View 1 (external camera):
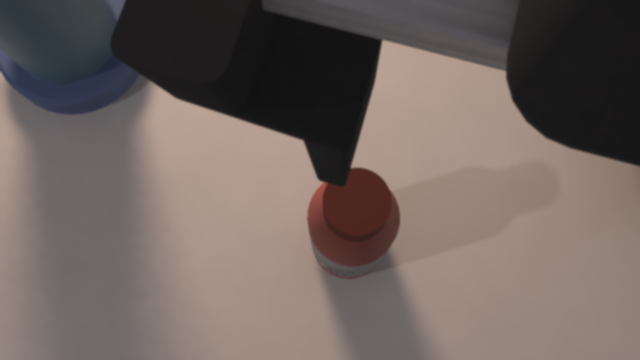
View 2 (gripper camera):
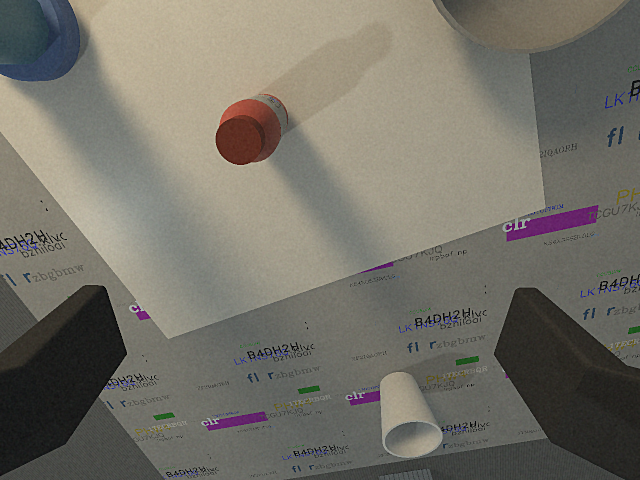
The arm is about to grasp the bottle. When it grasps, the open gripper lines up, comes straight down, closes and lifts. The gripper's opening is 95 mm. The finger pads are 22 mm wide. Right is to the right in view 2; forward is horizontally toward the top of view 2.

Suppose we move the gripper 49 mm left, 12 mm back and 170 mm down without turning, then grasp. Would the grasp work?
No

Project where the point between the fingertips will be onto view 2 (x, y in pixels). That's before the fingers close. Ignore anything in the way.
(245, 178)

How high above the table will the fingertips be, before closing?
103 mm
